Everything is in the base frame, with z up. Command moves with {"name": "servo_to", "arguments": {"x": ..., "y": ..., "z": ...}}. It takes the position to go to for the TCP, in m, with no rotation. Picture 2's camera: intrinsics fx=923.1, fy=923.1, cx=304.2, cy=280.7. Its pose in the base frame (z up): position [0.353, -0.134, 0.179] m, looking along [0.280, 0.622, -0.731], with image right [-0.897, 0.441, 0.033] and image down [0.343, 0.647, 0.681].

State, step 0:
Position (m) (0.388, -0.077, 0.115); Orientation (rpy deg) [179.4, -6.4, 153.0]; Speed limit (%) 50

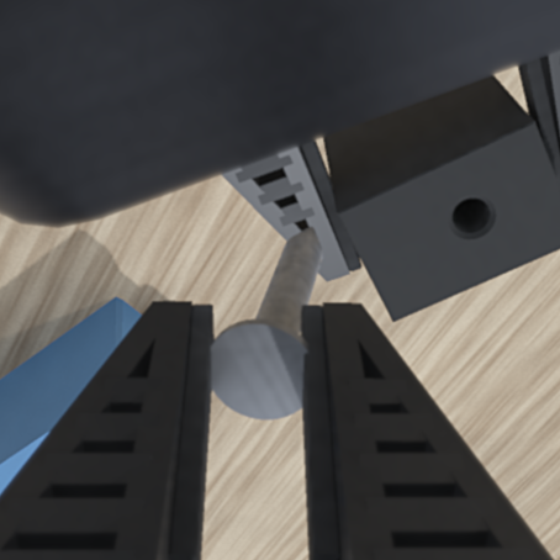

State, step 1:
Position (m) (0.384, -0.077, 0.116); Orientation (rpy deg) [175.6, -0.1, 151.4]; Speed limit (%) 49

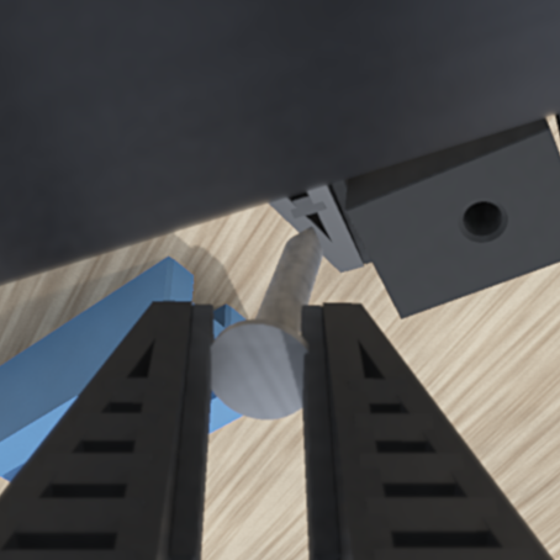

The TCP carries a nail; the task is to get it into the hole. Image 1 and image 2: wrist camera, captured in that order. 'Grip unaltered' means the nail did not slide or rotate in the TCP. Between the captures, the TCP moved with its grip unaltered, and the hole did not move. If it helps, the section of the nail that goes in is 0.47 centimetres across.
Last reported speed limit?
49%
